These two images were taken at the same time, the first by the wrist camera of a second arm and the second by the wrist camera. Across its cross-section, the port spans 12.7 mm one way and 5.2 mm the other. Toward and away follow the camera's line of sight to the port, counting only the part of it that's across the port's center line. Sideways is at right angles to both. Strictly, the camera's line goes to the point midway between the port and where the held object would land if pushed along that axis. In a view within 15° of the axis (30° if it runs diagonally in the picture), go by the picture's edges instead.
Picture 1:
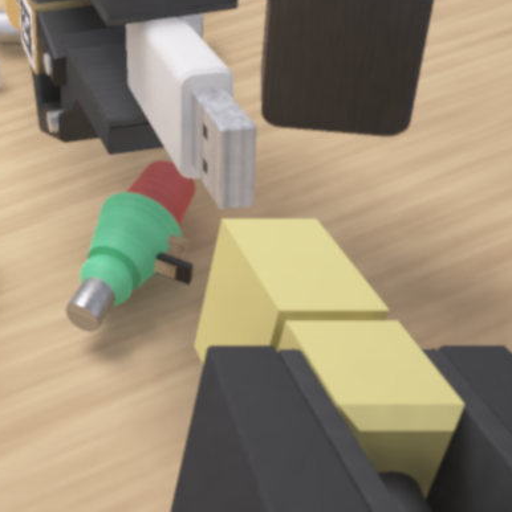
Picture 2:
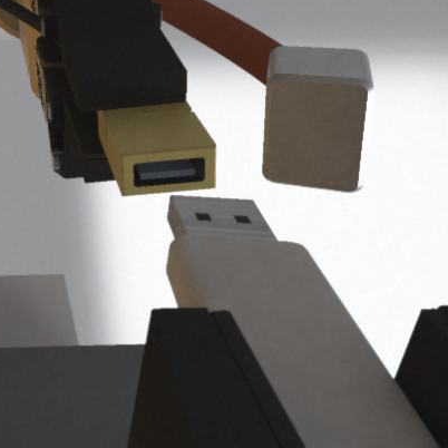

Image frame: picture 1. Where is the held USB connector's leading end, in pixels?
(238, 169)

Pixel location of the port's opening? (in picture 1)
(251, 282)

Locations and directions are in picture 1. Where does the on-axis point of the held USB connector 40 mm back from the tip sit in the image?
(152, 51)

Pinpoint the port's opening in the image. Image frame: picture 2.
(169, 172)

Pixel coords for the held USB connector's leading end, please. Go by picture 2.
(209, 208)

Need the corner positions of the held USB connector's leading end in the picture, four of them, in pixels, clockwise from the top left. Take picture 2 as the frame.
(169, 193), (253, 198), (248, 224), (165, 219)

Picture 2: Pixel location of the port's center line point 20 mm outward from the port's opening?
(206, 243)

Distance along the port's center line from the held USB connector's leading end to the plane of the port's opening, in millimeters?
20.9 mm

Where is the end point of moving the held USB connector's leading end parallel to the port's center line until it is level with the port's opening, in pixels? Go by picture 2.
(169, 138)

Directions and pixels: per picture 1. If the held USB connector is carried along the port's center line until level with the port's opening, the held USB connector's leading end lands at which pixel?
(319, 281)

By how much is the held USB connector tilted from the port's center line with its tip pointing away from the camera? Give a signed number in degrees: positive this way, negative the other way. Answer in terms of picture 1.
-4.2

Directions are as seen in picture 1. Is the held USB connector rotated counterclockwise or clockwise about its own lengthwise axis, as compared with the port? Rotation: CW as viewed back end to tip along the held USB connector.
Clockwise

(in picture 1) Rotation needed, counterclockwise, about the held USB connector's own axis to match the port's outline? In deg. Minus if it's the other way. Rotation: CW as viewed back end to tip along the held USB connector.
7.9

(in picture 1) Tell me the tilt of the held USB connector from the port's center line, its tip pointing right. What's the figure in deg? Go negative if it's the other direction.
0.0

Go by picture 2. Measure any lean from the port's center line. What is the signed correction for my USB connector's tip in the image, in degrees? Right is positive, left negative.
-2.2°

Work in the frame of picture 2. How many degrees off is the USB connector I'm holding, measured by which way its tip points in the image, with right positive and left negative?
2.2°

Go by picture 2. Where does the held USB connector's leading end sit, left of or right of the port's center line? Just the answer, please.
Right

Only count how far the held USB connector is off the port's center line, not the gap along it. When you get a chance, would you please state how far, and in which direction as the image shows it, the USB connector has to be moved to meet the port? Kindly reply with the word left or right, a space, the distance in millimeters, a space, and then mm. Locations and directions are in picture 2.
left 2.8 mm
